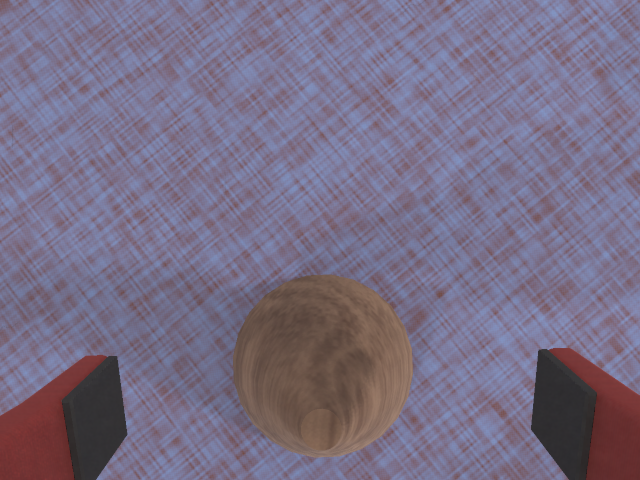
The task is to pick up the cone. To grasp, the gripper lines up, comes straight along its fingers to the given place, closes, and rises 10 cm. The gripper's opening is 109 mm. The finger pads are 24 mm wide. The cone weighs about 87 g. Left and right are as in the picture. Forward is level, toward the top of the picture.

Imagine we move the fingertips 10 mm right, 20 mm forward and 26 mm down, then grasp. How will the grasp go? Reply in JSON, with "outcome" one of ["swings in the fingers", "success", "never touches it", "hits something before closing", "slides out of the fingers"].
{"outcome": "never touches it"}
